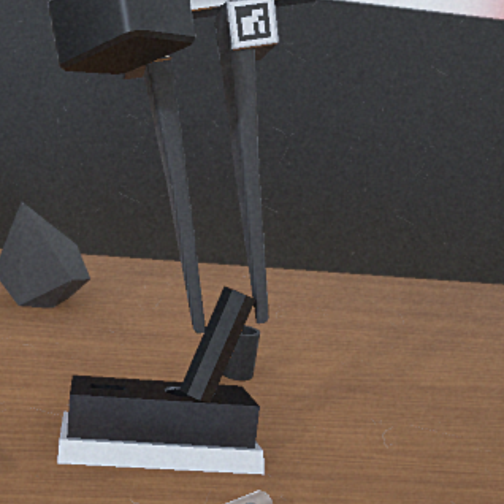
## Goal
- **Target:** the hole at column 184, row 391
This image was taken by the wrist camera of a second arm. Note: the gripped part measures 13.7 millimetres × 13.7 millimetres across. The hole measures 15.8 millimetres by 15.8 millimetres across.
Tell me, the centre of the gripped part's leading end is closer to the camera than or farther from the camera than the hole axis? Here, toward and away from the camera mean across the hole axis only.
Closer

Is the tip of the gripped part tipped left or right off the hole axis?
Left

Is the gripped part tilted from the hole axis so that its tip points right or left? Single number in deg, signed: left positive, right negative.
17.5
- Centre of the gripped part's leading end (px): x=195, y=395
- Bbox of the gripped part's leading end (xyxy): [179, 387, 211, 402]
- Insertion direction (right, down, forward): [-0.08, 0.98, 0.18]
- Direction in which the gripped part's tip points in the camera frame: [-0.38, 0.91, 0.14]
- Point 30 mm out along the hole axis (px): x=191, y=323
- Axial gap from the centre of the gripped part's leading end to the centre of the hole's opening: 2.4 mm
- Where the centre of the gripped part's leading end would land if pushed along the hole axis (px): x=194, y=400
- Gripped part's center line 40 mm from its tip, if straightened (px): x=205, y=298
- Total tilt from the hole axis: 17.8°
